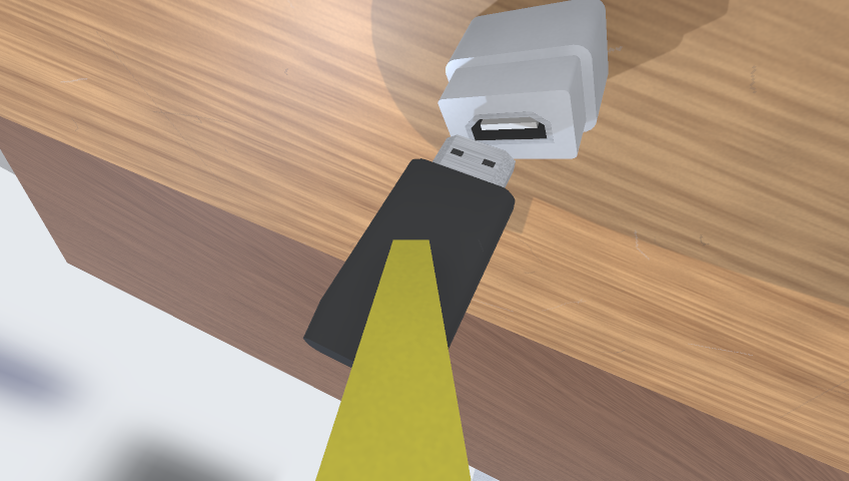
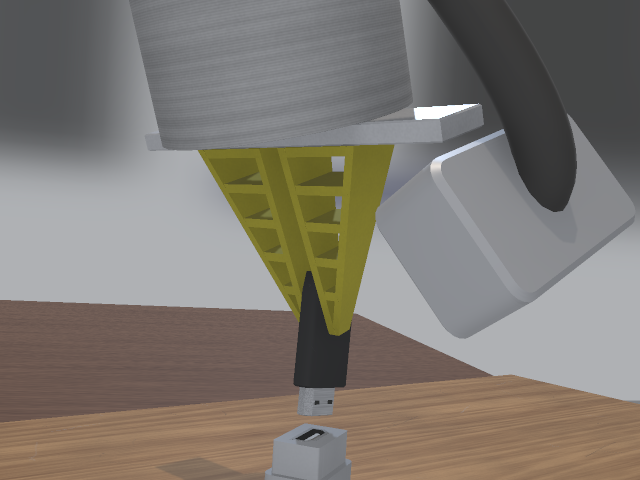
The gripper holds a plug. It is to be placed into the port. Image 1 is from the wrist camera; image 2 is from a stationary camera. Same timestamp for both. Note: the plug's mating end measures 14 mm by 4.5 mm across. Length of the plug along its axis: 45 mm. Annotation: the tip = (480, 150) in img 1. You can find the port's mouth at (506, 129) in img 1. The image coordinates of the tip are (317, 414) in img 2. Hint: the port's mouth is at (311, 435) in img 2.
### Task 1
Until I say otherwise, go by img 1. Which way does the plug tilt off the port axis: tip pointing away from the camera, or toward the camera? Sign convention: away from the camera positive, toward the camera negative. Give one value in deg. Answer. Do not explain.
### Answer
-3

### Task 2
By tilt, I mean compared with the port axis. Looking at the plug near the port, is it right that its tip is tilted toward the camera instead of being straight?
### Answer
Yes

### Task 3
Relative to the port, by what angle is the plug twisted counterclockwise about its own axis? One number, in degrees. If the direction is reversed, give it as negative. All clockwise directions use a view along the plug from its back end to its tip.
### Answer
-21

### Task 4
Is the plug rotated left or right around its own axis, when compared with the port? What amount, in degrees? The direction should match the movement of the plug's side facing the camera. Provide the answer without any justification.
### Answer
right, 21°

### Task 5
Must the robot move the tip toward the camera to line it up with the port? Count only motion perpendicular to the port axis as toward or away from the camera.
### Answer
yes

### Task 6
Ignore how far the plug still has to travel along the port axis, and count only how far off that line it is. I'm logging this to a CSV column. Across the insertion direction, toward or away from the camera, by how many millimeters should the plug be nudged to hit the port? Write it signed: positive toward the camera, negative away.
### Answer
2

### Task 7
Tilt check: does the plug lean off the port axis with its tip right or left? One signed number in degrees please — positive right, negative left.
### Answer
5
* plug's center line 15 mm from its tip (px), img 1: (448, 209)
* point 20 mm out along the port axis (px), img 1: (476, 207)
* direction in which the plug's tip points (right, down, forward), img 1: [0.43, -0.78, 0.45]
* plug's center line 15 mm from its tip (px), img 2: (321, 367)
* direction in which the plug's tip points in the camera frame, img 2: [-0.10, 0.99, -0.08]
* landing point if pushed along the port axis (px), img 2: (316, 432)
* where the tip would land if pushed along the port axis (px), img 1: (489, 129)

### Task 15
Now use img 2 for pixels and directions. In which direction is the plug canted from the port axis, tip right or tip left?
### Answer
left

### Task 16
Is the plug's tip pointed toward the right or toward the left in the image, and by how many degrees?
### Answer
Toward the left, 2°
